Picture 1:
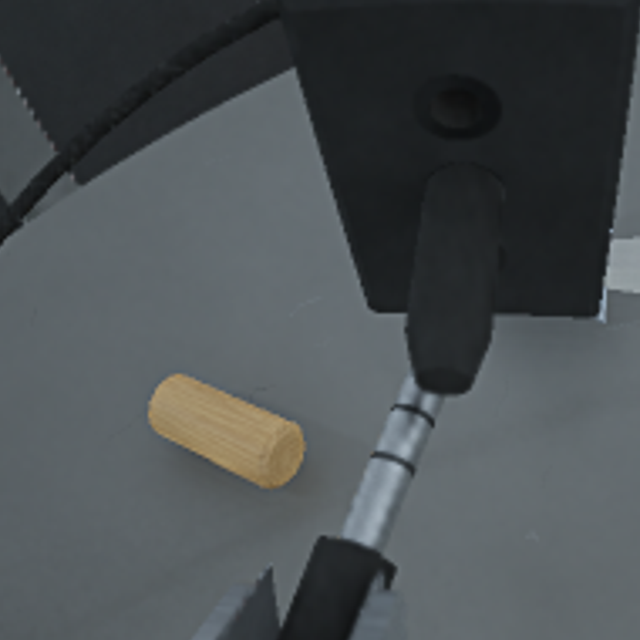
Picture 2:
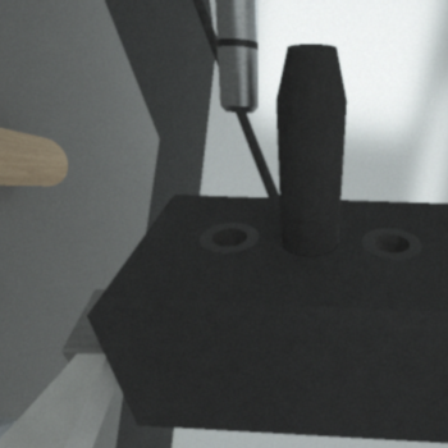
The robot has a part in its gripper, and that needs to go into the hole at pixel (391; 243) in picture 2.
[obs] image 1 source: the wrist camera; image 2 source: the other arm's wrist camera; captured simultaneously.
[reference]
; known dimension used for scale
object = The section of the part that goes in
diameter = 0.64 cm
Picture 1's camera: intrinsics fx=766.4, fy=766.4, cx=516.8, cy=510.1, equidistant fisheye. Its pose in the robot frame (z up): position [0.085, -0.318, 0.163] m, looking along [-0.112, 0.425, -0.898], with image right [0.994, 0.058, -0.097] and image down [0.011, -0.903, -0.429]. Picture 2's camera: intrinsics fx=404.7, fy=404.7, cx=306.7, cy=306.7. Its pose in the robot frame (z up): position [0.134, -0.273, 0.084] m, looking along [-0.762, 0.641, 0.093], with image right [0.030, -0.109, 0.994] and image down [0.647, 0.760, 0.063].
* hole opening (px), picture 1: [456, 108]
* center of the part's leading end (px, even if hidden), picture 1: [436, 362]
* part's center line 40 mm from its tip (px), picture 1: [329, 626]
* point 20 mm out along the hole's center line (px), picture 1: [440, 222]
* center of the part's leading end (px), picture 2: [239, 112]
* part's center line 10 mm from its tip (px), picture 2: [237, 41]
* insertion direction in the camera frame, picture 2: [-0.01, 0.76, 0.65]
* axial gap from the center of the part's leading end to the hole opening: 22 mm
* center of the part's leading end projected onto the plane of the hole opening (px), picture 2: [250, 230]
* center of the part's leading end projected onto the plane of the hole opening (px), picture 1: [450, 242]

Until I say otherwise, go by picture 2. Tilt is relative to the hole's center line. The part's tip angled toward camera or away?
toward

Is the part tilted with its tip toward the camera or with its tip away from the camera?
It's tilted 15° with its tip toward the camera.

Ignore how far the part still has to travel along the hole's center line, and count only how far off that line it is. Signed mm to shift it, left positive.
-28 mm

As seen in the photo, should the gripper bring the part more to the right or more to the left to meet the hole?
It should bring it more to the right.

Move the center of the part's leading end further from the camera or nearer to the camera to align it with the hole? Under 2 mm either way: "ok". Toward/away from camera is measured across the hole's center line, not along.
nearer

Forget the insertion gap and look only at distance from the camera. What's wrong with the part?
Too far from the camera.

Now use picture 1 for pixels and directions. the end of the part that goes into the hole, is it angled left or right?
right

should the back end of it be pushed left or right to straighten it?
right
